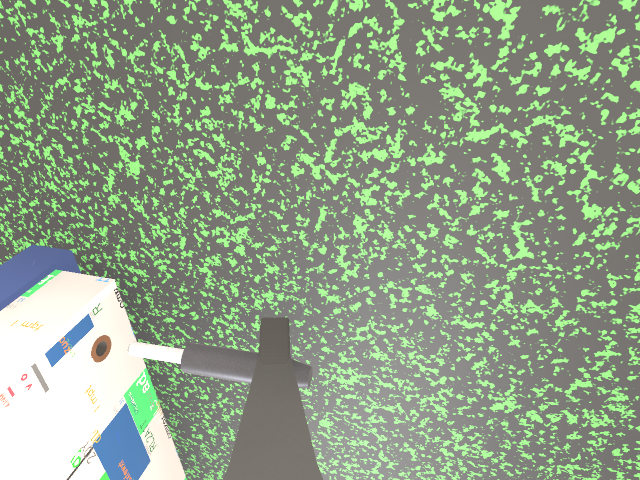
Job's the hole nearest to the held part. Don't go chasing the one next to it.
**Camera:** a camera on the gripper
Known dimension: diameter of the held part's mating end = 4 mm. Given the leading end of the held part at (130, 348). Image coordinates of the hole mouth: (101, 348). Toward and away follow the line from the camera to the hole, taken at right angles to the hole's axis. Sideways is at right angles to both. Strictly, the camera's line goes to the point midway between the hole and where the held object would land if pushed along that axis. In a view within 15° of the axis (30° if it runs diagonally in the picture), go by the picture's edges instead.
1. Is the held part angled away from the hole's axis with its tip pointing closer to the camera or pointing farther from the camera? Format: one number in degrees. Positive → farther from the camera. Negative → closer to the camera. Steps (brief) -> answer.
Tip at (130, 348)
50 mm back along its center line: (299, 375)
If it were straight, that would be at (294, 383)
The difference has a component of 3.9 px farther from the camera
At about 1.08 px/mm, that's 3.9 / 1.08 = 3.6 mm
Its rear end leans asin(3.6 / 50) = 4° that way, so its tip points closer to the camera
So: -4

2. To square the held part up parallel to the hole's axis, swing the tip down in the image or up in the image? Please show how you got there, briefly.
Tip at (130, 348)
50 mm back along its center line: (299, 375)
If it were straight, that would be at (294, 383)
The difference has a component of 9.4 px up in the image
At about 4.04 px/mm, that's 9.4 / 4.04 = 2.3 mm
Its rear end leans asin(2.3 / 50) = 3° that way, so its tip points down in the image
So: up
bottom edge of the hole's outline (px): (98, 356)
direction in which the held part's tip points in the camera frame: [-0.97, -0.09, 0.21]
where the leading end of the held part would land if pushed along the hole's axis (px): (102, 342)
